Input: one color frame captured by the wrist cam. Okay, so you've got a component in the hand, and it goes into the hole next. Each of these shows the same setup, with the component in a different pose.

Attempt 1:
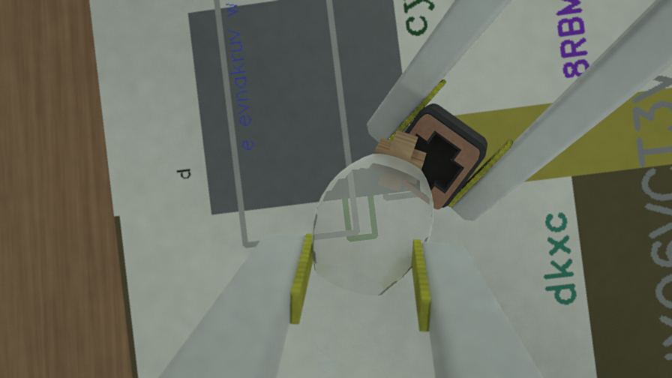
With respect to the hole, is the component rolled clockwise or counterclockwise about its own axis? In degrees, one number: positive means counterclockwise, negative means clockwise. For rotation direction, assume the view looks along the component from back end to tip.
16
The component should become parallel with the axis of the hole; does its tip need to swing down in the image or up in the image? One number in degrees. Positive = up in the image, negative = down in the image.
-7
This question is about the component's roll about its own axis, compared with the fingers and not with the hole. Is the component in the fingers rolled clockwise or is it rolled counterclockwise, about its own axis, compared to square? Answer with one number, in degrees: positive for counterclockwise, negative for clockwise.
-15
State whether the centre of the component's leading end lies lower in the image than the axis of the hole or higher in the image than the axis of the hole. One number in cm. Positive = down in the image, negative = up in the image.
-0.2
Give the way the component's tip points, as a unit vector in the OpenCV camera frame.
[0.19, -0.31, 0.93]
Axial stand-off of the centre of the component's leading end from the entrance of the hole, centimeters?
Can't tell exactly when looking along the axis: about 0 to 1.7 cm. A side view would settle it.

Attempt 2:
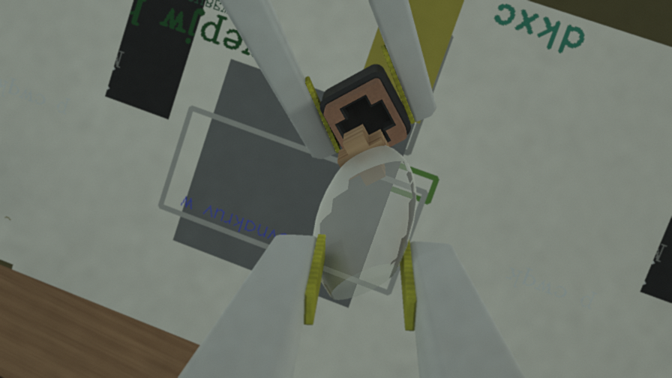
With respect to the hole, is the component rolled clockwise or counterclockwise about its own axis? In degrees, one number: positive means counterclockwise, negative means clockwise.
0
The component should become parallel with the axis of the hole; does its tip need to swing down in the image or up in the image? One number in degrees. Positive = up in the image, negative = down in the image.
-1
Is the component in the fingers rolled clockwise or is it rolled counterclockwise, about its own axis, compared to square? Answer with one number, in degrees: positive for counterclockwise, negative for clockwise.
31
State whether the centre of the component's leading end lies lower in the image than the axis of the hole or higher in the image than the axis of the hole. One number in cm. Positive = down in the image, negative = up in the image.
0.2
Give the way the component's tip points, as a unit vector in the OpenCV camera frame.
[0.04, -0.34, 0.94]
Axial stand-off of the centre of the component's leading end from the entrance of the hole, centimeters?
Can't tell exactly when looking along the axis: about 1.4 to 3.4 cm. A side view would settle it.

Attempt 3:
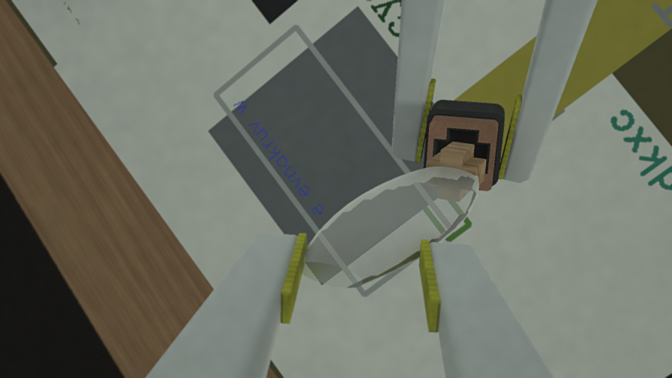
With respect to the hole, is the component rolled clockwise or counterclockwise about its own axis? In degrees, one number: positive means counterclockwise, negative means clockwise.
0
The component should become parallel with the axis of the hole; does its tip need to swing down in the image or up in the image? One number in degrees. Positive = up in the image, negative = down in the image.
0
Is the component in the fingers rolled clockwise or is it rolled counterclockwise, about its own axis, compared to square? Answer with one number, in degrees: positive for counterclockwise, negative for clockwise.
0
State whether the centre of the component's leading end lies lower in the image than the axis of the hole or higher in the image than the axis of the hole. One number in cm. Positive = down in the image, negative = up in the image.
-0.1
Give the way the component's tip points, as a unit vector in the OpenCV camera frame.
[0.44, -0.26, 0.86]
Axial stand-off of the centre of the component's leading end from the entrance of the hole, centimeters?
Can't tell exactly when looking along the axis: about 1 to 2.9 cm. A side view would settle it.

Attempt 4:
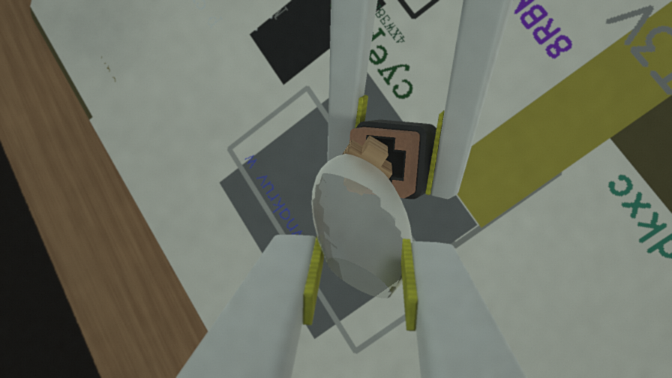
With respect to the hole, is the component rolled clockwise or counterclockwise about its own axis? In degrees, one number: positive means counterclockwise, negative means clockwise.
-29
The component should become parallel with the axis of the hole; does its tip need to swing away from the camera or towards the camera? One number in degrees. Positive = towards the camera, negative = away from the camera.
14
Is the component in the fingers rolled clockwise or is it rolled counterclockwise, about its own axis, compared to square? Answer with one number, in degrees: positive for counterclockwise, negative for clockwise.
-29
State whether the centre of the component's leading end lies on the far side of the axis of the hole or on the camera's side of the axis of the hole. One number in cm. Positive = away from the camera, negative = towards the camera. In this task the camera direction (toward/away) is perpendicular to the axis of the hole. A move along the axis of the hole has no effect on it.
-0.2
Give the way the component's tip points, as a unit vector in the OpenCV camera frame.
[0.05, -0.29, 0.96]
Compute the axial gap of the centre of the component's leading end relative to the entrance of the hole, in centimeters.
1.4

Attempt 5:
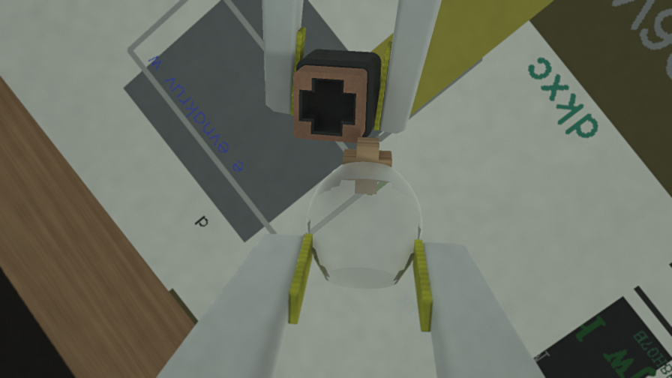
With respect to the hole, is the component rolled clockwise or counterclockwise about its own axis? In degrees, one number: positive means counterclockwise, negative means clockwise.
0
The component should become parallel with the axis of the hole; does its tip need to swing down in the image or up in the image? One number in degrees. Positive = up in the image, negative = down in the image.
4
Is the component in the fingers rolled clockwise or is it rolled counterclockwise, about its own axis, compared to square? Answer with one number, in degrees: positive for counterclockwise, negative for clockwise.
0
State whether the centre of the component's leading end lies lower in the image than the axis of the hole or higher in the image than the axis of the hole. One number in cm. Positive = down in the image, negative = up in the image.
1.1
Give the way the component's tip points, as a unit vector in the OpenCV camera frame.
[0.05, -0.29, 0.96]
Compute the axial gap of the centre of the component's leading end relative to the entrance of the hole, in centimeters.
0.4

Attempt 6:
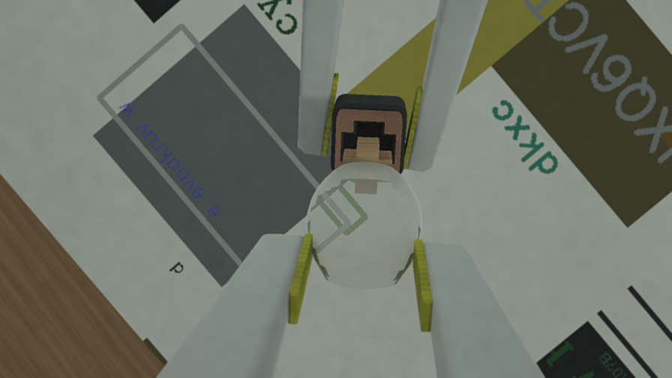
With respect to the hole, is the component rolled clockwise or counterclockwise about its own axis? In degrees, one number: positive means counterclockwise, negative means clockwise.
0
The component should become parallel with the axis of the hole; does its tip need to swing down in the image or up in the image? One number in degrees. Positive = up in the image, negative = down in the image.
0
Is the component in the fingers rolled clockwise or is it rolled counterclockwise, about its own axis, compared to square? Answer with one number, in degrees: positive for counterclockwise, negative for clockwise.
0
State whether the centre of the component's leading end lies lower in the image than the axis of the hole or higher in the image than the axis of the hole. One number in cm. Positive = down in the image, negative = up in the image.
0.0
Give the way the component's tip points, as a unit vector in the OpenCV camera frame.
[0.05, -0.29, 0.96]
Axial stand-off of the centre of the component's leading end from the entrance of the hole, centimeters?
Can't tell exactly when looking along the axis: about 0.8 to 2.7 cm. A side view would settle it.

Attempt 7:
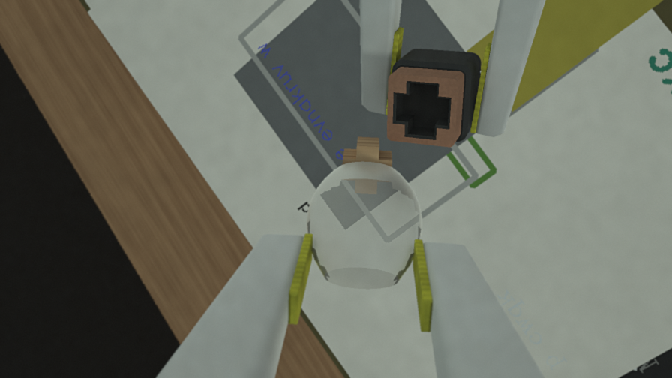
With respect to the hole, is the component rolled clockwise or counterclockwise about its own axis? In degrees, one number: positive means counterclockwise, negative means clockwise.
-1
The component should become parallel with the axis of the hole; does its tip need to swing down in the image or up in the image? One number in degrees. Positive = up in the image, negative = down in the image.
6
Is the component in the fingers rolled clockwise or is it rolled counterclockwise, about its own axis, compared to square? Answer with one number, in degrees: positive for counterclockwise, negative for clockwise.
0
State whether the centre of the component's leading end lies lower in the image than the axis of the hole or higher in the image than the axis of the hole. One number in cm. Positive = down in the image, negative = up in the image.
1.1
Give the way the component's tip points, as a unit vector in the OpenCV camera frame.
[0.05, -0.29, 0.96]
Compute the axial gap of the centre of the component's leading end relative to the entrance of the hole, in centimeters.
0.8

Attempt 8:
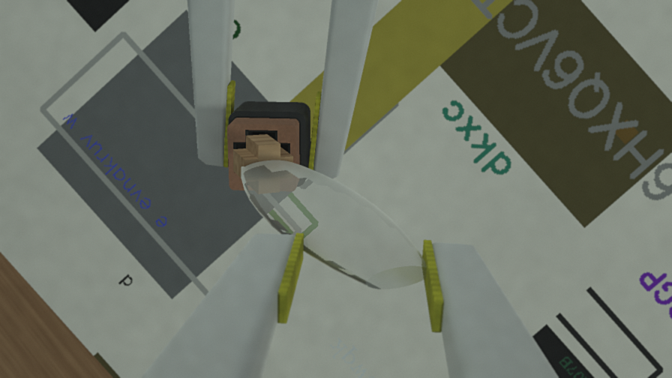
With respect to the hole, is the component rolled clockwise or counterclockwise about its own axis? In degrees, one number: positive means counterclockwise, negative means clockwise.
-2
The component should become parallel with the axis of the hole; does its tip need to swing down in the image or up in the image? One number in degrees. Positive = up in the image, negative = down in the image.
-2
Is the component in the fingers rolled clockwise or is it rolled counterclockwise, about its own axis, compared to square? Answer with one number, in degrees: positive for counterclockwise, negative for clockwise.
0
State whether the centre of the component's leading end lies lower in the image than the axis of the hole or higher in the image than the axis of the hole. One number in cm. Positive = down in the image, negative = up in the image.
-0.2
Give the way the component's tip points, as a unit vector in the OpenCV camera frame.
[-0.40, -0.29, 0.87]
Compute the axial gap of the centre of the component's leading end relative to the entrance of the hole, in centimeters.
0.8
